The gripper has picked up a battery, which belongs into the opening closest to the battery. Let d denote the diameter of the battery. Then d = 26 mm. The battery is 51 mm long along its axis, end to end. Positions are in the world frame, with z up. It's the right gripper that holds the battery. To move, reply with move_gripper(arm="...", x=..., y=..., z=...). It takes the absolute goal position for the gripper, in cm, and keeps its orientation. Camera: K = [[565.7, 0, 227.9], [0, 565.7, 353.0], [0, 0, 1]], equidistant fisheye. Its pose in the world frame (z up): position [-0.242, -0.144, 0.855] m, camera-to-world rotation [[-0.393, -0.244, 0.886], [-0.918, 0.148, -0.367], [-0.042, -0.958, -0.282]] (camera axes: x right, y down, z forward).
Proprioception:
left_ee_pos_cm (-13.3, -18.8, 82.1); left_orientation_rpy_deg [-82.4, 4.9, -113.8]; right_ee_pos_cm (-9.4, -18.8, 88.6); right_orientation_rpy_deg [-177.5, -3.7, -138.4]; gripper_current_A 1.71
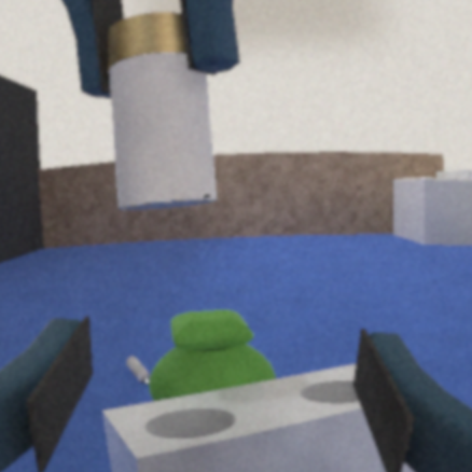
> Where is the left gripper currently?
(-13.3, -18.8, 82.1)
